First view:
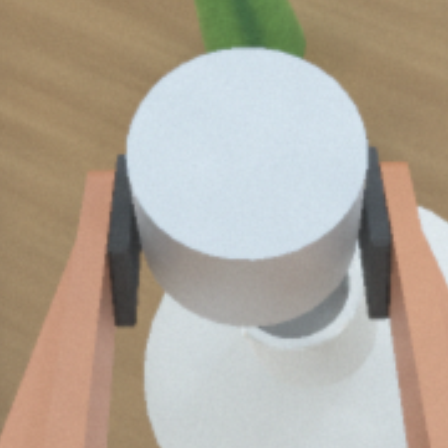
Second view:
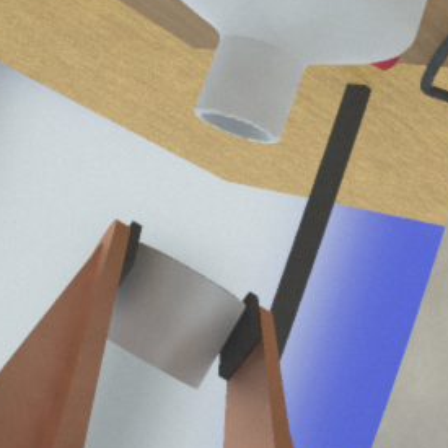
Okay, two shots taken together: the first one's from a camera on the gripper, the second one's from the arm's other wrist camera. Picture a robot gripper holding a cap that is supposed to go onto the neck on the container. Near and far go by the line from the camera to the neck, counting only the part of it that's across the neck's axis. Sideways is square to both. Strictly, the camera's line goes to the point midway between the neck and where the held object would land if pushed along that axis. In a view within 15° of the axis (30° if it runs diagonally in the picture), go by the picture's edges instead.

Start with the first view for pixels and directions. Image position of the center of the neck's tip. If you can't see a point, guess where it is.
(294, 286)
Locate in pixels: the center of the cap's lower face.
(249, 227)
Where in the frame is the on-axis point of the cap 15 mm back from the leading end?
(247, 160)
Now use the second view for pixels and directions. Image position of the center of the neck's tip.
(236, 127)
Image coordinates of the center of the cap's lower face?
(190, 273)
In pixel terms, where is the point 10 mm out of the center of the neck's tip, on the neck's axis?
(218, 177)
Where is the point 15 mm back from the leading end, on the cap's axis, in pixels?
(147, 346)
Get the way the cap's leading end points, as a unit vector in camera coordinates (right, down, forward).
[0.49, -0.84, 0.21]
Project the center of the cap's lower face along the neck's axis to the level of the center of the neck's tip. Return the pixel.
(243, 124)
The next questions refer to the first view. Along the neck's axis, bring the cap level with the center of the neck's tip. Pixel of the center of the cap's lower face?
(295, 323)
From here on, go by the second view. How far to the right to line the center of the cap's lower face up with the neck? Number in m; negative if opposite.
-0.0011
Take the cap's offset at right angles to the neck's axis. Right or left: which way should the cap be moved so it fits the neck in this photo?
left
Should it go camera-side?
No.
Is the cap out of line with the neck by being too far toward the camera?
Yes
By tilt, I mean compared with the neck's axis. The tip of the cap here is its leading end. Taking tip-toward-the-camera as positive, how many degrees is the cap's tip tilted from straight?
-2 degrees
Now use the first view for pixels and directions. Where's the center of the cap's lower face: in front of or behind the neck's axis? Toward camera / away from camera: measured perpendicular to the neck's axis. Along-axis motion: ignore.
in front
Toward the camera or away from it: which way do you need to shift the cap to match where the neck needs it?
Away
